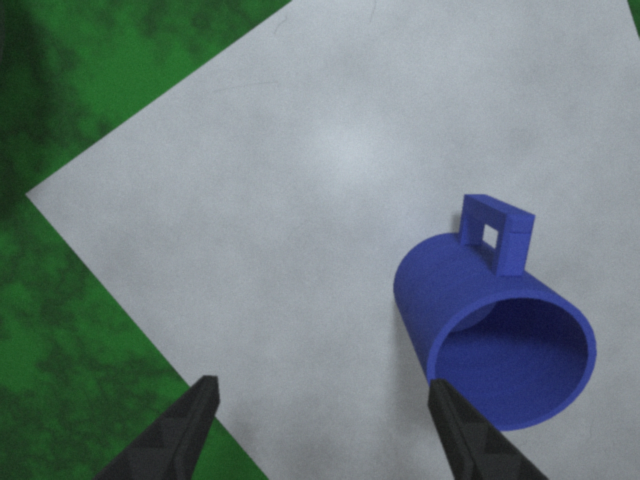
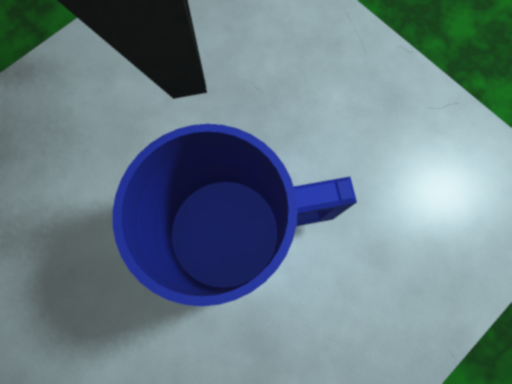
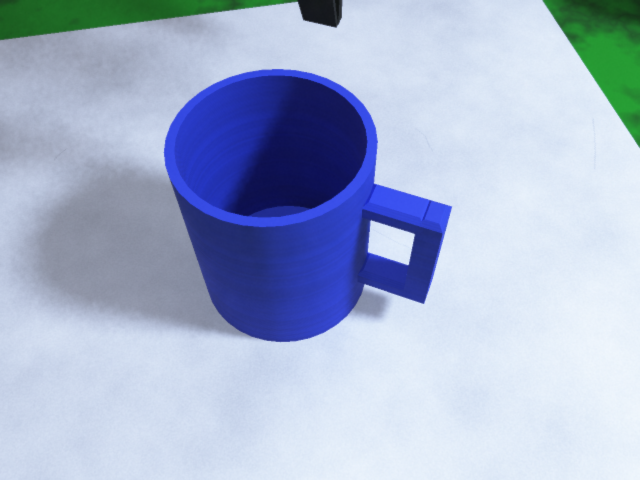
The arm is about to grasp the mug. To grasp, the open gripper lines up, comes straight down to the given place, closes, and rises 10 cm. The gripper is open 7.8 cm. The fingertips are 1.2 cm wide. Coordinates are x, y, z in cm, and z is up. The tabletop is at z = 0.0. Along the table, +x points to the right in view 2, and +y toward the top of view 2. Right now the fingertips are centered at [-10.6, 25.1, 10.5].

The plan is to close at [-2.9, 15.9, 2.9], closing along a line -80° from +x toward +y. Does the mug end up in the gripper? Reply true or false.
true
